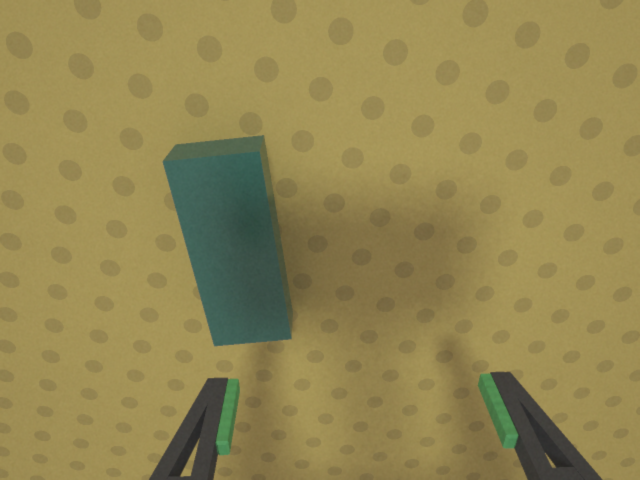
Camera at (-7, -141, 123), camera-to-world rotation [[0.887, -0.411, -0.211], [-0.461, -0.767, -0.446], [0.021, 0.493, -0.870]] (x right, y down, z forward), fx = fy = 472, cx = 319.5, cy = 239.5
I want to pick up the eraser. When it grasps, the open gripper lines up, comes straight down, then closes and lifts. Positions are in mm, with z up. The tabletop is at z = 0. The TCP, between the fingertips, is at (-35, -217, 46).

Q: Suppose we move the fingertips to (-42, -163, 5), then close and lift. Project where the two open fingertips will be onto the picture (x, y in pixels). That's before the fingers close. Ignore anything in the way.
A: (123, 134) and (336, 131)

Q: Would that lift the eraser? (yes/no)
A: no

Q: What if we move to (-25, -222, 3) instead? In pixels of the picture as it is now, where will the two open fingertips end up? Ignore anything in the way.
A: (292, 274) and (470, 271)

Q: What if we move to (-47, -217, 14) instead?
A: (219, 313) and (405, 310)
